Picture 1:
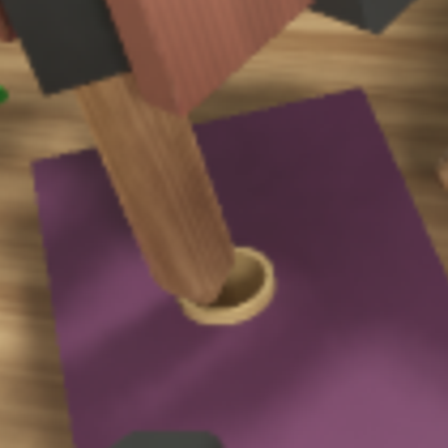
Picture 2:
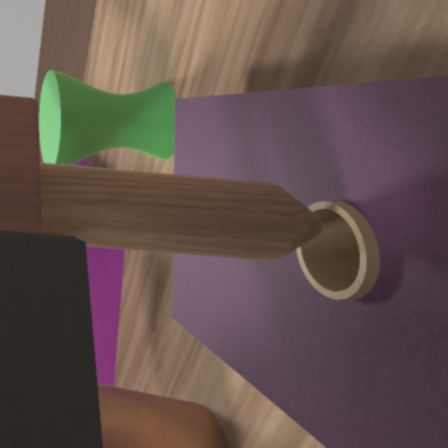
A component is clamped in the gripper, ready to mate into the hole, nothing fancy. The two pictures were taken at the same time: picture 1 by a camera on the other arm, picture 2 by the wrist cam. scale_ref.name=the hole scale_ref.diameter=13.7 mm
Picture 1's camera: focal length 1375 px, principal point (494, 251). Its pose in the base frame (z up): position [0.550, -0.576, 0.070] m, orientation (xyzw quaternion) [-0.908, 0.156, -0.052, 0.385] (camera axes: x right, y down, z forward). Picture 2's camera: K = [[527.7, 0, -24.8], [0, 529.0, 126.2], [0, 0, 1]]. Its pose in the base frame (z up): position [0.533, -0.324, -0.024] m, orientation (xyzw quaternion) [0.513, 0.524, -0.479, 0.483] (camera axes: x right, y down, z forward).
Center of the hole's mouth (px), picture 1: (224, 280)
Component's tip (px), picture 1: (206, 295)
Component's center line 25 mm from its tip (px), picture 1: (164, 187)
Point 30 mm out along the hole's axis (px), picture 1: (191, 140)
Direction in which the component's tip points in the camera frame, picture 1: [0.10, 0.67, 0.73]
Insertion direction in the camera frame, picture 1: [0.03, 0.72, 0.70]
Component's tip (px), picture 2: (314, 225)
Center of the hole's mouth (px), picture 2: (327, 249)
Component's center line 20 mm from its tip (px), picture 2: (203, 215)
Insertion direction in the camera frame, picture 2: [1.00, 0.01, 0.07]
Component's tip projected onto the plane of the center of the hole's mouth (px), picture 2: (316, 225)
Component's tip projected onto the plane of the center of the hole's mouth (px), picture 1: (206, 297)

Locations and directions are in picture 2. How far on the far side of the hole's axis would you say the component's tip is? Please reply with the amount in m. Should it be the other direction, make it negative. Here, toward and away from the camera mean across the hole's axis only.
0.002

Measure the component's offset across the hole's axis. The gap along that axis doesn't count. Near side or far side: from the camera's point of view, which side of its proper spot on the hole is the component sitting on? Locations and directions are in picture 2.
Far side

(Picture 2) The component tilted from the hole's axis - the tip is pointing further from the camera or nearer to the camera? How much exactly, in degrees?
0°

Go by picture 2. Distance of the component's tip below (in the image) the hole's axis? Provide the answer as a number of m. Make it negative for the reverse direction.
-0.004

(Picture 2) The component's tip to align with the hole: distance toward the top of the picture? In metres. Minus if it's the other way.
-0.004

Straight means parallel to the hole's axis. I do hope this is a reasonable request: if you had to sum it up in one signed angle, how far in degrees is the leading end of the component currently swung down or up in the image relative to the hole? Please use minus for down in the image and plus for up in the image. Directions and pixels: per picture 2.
-5°

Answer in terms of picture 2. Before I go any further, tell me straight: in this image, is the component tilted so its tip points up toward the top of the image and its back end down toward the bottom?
No
